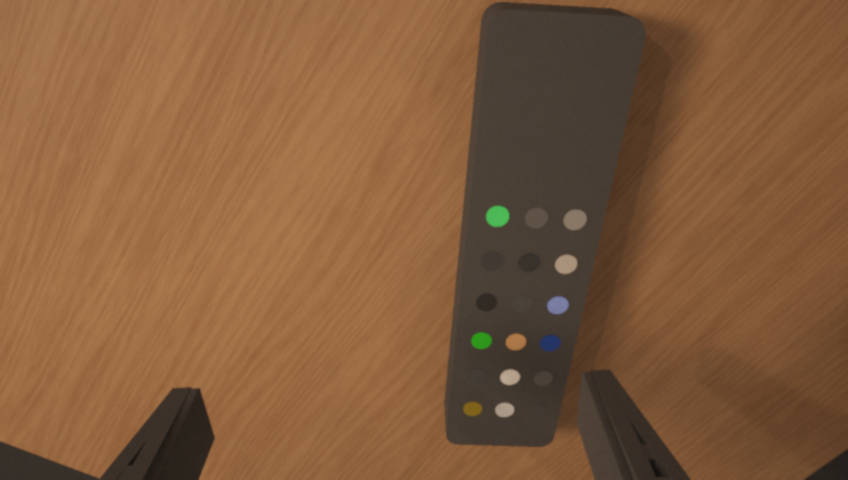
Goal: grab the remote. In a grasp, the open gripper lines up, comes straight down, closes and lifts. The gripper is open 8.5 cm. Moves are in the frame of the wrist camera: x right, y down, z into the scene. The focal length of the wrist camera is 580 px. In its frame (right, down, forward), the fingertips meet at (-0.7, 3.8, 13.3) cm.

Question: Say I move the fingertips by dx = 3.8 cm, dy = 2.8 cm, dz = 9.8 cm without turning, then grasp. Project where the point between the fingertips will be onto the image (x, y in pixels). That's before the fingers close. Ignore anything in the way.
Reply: (502, 405)

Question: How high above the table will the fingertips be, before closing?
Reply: 0.5 cm

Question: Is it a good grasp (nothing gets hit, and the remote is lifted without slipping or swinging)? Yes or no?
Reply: Yes

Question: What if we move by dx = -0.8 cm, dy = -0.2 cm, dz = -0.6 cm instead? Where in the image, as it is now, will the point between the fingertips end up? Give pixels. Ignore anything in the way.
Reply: (353, 401)

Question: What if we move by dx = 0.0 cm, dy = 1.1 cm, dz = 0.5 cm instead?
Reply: (394, 445)
